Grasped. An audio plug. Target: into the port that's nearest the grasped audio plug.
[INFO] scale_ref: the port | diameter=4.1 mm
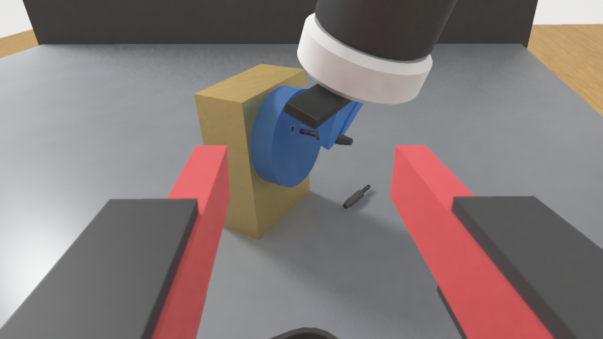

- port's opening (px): (292, 129)
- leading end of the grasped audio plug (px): (300, 130)
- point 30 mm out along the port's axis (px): (331, 137)
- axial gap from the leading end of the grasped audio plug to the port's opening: 6.3 mm
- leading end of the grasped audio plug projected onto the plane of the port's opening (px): (292, 129)
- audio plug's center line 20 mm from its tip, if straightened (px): (326, 136)
